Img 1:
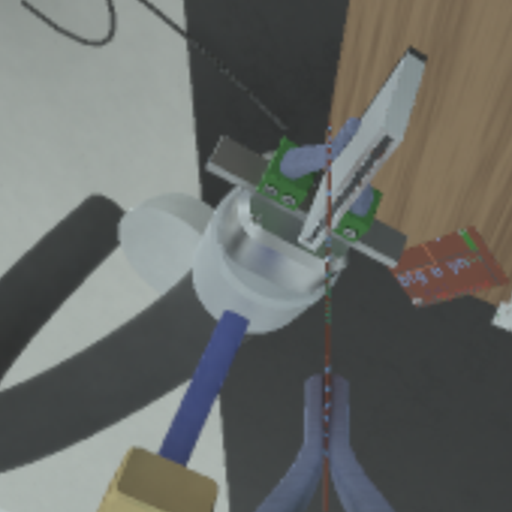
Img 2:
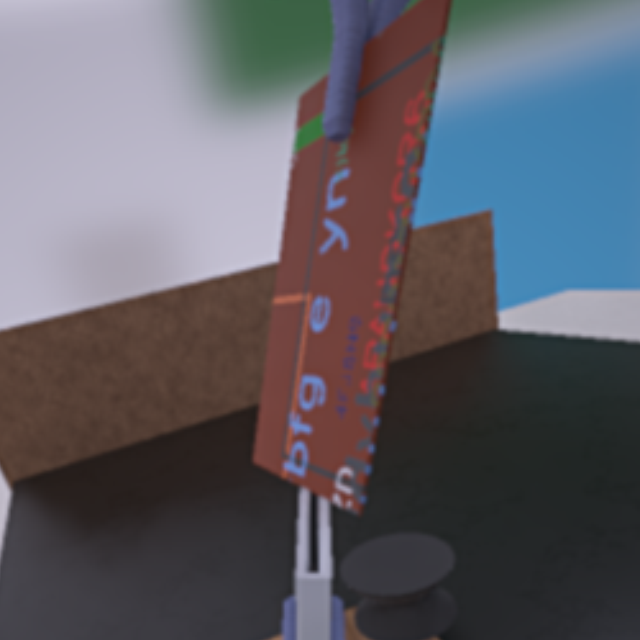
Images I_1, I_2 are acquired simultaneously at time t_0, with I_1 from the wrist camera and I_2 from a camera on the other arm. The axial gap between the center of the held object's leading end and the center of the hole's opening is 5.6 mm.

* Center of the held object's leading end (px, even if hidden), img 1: (328, 204)
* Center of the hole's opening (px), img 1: (344, 196)
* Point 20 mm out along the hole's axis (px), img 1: (327, 243)
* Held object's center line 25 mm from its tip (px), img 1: (328, 257)
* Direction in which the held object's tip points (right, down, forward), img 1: [0.00, -0.68, 0.73]
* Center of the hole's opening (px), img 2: (314, 505)
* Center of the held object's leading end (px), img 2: (298, 484)
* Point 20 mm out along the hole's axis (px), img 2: (314, 423)
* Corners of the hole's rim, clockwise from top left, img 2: (309, 459), (318, 459), (320, 571), (307, 571)
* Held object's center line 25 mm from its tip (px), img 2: (314, 372)
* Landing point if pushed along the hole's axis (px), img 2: (298, 506)
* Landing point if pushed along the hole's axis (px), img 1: (333, 191)

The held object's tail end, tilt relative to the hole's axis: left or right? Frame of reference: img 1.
Right

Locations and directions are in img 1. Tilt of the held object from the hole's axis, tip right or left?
Left

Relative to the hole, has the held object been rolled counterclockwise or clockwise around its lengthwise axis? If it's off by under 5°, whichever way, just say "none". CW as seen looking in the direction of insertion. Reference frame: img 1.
Counterclockwise

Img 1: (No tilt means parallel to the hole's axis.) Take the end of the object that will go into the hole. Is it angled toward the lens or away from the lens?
Away from the lens

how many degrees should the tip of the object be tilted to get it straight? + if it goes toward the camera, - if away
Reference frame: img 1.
+14°

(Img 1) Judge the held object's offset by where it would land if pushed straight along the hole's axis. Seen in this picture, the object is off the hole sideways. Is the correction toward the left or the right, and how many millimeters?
Toward the right, 4 mm

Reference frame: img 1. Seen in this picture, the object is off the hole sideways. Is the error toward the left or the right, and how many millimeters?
Toward the left, 4 mm

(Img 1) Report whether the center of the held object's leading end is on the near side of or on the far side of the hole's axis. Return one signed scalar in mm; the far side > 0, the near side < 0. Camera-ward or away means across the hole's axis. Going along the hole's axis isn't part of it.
0

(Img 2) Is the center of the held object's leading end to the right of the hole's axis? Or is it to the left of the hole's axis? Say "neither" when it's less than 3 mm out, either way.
Left

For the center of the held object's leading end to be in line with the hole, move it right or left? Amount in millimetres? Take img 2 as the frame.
Right, 4 mm

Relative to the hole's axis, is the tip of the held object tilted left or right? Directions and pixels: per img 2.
Left

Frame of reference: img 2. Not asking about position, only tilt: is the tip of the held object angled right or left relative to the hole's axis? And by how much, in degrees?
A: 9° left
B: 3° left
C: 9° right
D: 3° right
A

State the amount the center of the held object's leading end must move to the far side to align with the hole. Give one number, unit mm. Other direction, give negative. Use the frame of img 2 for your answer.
0

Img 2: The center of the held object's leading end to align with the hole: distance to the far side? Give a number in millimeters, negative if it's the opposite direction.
0
